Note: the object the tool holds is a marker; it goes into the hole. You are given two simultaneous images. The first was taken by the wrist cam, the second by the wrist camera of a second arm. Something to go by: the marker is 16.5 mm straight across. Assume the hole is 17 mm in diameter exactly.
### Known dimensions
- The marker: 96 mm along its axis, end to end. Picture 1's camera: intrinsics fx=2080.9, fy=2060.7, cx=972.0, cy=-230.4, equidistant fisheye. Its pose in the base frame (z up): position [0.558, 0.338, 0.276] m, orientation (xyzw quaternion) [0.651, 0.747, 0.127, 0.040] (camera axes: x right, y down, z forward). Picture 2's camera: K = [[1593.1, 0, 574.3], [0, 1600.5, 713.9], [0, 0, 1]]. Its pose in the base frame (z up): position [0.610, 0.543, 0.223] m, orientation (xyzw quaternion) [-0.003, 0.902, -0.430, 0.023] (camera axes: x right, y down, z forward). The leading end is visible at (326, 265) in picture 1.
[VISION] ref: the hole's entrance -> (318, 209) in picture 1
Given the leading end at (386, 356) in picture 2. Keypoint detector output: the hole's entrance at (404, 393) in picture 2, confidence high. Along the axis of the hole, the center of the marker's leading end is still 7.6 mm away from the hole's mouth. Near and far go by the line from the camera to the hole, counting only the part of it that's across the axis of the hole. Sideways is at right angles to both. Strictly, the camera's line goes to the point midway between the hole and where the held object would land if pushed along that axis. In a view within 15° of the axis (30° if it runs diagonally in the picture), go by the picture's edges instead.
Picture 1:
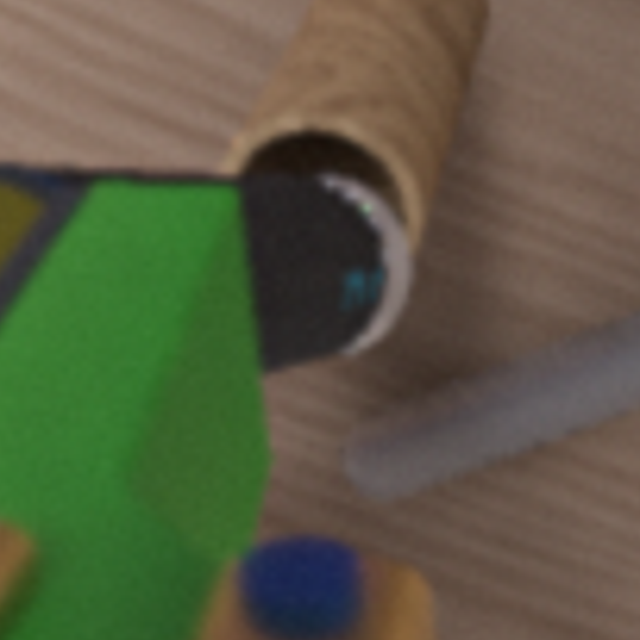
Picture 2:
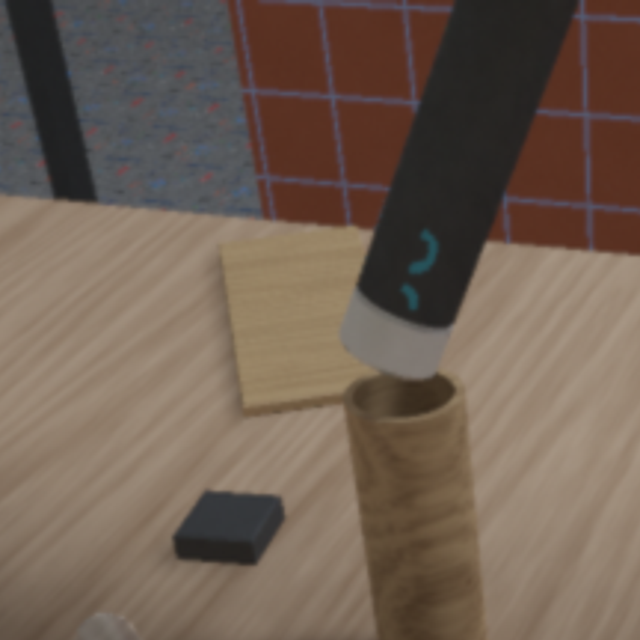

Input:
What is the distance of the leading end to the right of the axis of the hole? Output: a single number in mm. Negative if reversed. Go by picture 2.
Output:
-2.2
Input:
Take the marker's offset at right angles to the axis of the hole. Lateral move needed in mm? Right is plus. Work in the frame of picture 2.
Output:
2.2 mm
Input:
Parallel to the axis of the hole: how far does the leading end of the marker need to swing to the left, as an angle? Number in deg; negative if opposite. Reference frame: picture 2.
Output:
-25.7
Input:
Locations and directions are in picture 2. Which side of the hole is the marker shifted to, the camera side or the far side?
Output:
The camera side, 1.8 mm.
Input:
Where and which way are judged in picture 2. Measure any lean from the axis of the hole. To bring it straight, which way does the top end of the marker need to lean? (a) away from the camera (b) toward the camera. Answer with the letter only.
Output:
b
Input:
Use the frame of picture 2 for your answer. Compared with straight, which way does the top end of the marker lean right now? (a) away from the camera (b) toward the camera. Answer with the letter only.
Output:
a
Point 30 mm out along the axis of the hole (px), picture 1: (253, 367)
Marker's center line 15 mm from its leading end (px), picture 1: (279, 271)
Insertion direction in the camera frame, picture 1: [-0.10, -0.24, 0.96]
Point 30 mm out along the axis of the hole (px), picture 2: (383, 214)
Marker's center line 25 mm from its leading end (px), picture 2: (440, 210)
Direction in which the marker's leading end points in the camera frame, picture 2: [-0.39, 0.78, 0.49]
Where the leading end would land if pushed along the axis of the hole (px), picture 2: (391, 399)
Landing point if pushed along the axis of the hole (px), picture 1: (340, 229)
